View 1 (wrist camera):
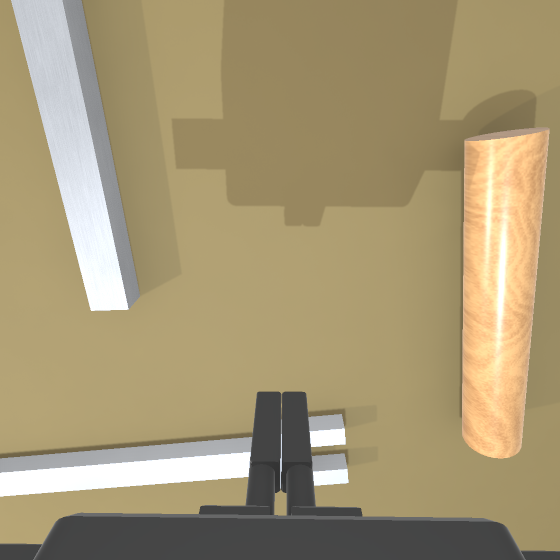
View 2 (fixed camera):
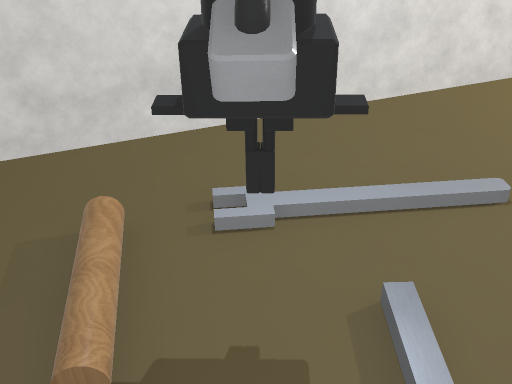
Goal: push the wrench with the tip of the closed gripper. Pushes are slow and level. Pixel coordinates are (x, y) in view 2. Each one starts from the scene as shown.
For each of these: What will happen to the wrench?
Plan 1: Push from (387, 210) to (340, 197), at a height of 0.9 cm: It slides along with almost no turn.
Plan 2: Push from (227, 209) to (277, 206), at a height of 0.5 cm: It slides along with almost no turn.
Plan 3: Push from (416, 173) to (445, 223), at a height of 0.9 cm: It slides, and turns clockwise by about 25° (seen from above).
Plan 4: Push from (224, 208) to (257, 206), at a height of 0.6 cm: It slides along with almost no turn.
